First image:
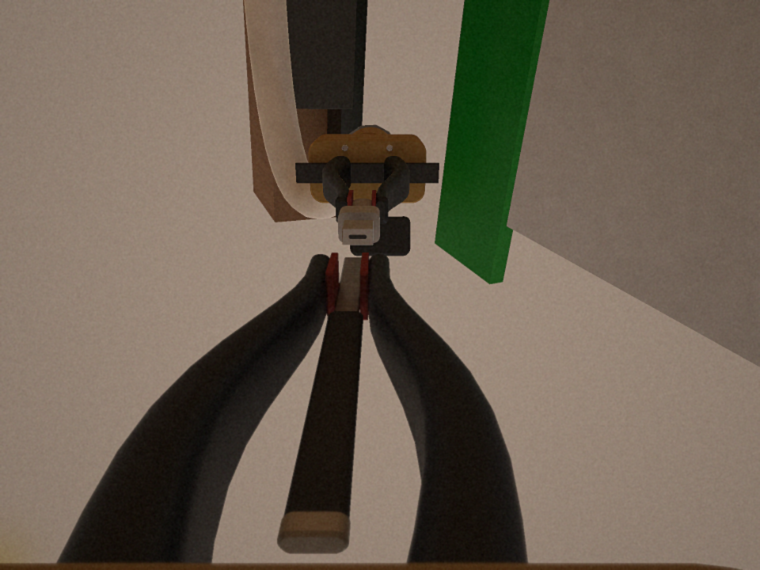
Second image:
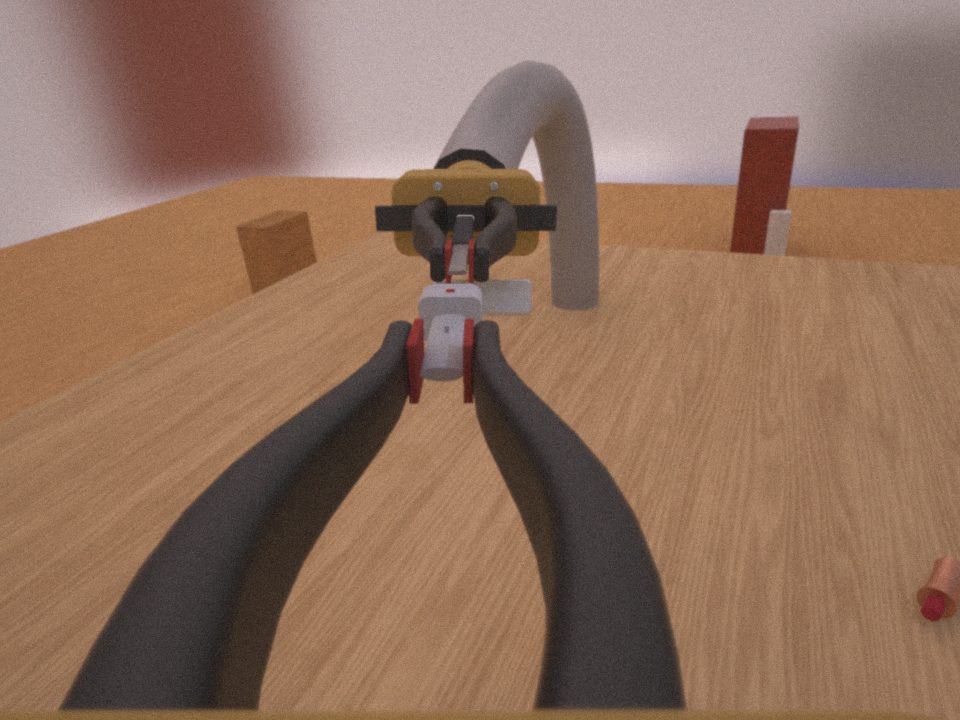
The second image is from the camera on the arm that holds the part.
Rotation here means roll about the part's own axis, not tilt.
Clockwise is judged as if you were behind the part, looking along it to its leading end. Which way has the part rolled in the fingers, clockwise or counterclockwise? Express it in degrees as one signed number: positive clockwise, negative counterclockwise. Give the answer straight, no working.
0
